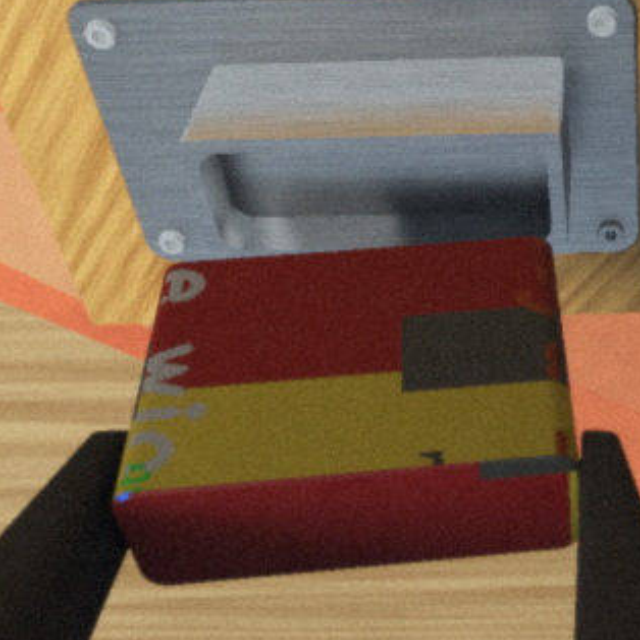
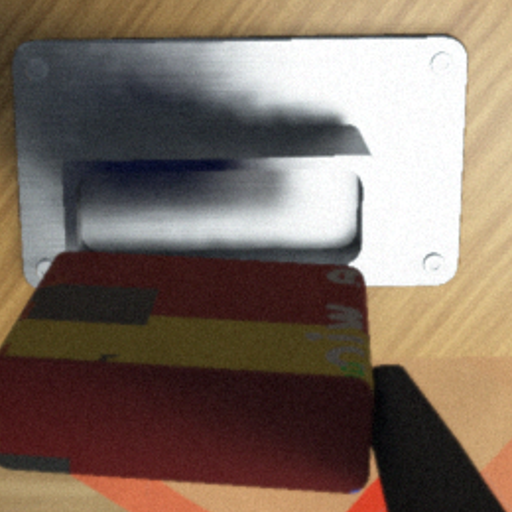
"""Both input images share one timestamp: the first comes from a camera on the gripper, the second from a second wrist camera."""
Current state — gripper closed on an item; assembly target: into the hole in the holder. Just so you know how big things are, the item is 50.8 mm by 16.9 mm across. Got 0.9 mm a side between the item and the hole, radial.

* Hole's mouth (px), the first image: (379, 200)
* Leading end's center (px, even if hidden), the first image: (367, 295)
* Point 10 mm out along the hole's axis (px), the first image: (370, 240)
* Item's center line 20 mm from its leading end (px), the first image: (362, 400)
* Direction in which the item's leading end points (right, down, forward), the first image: [-0.12, -0.68, 0.72]
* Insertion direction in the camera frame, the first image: [0.00, -0.68, 0.73]
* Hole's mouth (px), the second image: (220, 219)
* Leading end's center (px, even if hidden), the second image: (206, 305)
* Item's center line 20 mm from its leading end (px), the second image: (192, 360)
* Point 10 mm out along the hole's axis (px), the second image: (221, 239)
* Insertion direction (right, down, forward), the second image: [-0.01, -0.26, 0.97]
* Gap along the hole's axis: 28.0 mm
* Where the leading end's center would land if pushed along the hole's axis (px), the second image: (204, 243)
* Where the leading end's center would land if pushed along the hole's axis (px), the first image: (393, 175)
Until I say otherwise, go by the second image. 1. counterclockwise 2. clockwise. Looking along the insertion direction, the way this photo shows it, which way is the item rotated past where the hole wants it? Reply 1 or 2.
2
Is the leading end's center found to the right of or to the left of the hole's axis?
Left
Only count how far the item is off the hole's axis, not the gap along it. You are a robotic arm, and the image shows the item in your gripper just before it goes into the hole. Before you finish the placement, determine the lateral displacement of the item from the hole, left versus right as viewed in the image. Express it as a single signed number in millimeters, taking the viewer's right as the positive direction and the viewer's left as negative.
-3.1 mm
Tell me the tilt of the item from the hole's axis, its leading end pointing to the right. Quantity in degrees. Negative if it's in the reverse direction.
7
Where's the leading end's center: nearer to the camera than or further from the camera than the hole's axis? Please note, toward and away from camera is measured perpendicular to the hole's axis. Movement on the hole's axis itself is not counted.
Further
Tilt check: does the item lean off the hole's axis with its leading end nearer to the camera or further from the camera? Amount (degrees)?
1 deg further
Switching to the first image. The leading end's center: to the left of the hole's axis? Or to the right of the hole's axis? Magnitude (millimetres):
1.3 mm right
